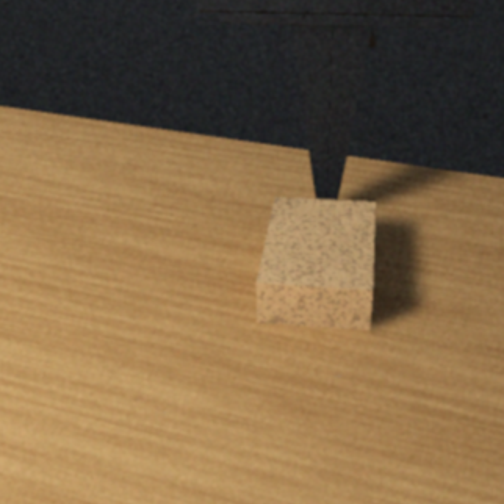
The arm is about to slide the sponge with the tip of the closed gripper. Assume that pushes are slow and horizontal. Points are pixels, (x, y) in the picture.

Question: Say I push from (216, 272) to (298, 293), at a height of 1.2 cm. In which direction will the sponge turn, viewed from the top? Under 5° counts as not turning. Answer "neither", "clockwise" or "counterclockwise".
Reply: counterclockwise
